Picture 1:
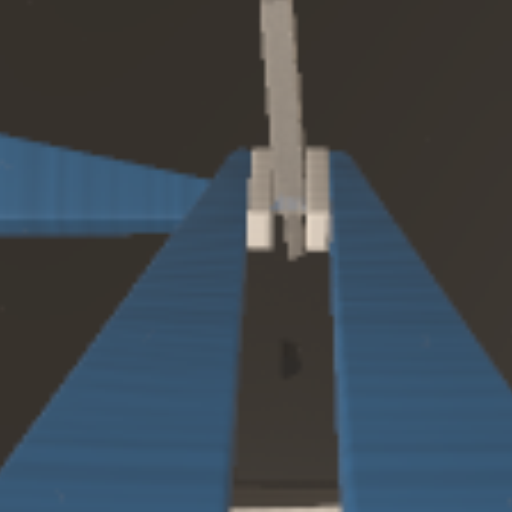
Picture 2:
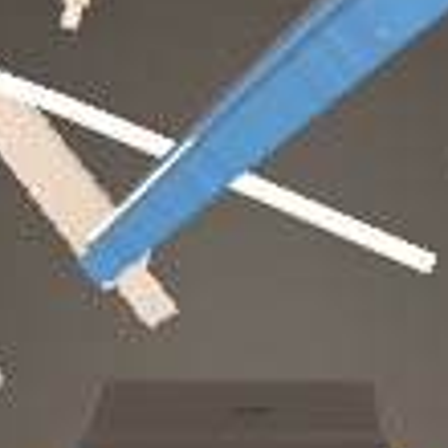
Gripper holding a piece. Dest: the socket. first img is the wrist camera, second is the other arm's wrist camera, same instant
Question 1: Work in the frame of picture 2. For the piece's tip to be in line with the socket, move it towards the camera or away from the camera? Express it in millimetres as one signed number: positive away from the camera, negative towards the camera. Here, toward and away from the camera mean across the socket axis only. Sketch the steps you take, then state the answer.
Picture 2: tip at [164, 316], socket at [251, 409]
Picture 1: tip at [296, 248], socket at [291, 359]
Let g be the gap along the axis, d the offset away from picture 2's camera, and s the offset to the right in picture 2
s ≈ -9.8 mm
In picture 2 it looks 10.8 mm out along the axis: 0.92 g + 0.39 d + 0.01 s = 10.8
In picture 1 it looks 0.3 mm across the axis (right is positive): 1.0 d + 0.08 s = 0.3
Solving: g = 11.4 mm, d = 1.1 mm
Final answer: -1.1
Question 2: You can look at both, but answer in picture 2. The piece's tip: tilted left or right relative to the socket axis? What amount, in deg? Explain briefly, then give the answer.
Tip at [164, 316]
30 mm back along its center line: [1, 109]
If it were straight, that would be at [155, 54]
The difference has a component of 154.5 px left
At about 9.2 px/mm, that's 154.5 / 9.2 = 16.8 mm
Its back end leans asin(16.8 / 30) = 34° that way, so its tip points right
Final answer: Right, 34°
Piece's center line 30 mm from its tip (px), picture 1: [277, 13]
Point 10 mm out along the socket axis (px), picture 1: [291, 334]
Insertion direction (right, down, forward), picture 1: [-0.05, 0.46, 0.89]
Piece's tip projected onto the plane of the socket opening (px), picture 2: [167, 408]
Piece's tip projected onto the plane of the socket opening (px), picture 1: [295, 281]
